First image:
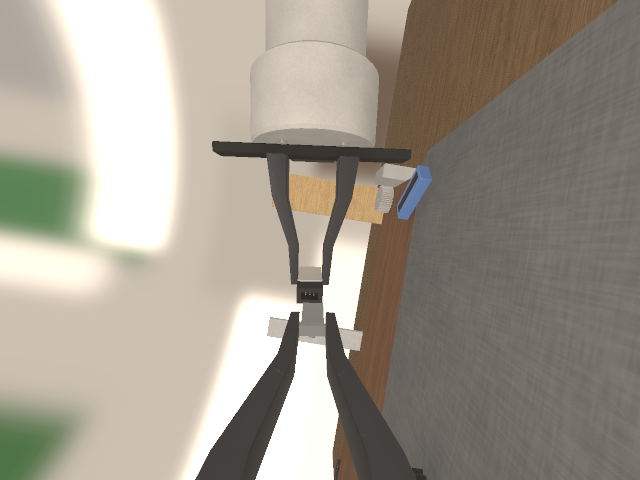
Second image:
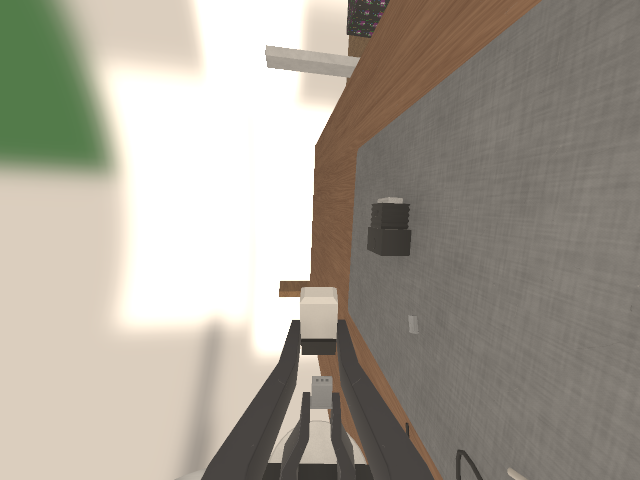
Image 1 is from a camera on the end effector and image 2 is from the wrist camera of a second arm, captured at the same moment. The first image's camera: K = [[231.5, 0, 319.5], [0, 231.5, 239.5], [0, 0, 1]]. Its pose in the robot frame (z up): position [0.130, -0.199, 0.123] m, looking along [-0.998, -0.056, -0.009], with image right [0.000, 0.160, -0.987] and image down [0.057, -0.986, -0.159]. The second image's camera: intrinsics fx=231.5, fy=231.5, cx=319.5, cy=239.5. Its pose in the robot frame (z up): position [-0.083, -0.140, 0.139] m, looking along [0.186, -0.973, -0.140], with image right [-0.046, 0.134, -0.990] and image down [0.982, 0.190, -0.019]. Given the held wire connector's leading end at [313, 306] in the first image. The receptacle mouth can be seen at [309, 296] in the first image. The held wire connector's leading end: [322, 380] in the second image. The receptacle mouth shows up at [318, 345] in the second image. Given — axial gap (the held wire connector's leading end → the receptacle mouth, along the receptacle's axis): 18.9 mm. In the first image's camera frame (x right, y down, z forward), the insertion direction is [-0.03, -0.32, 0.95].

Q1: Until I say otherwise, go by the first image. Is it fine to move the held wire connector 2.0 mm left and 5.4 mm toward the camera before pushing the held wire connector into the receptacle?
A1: Not yet. That move goes the wrong way. Move the held wire connector 2.0 mm left and 5.4 mm away from the camera. Then guide it straight in.

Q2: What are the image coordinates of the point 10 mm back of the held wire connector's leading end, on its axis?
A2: [312, 318]

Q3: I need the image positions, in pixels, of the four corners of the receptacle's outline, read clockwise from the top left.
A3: [300, 292], [318, 292], [318, 299], [300, 299]

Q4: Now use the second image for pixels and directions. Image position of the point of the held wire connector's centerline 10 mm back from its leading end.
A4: [321, 392]

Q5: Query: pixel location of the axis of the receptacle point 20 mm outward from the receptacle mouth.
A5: [318, 371]

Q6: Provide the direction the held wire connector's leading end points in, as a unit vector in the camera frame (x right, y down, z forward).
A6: [0.03, -0.91, -0.42]

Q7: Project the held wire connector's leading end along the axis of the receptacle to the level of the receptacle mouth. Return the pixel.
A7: [322, 355]

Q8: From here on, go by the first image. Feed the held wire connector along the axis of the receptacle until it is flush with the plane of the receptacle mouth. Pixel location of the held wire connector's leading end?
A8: [312, 288]
